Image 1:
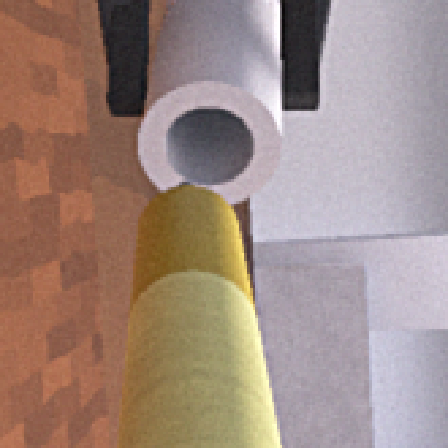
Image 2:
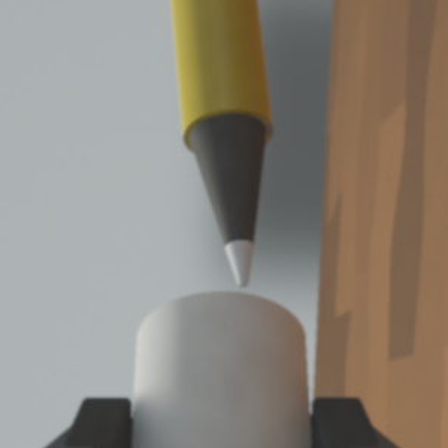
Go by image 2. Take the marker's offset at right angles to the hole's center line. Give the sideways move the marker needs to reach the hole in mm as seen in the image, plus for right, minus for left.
-3.1 mm
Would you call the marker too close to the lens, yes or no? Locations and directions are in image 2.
No
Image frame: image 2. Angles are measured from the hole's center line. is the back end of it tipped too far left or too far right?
left
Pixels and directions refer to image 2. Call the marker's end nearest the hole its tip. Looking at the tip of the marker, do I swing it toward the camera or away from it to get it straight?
Toward
